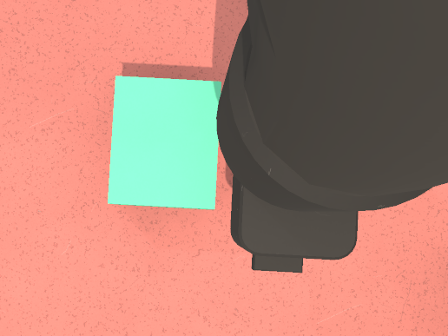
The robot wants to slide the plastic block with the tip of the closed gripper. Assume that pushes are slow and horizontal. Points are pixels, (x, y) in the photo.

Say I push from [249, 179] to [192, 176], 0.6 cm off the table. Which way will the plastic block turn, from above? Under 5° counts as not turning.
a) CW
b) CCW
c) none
a
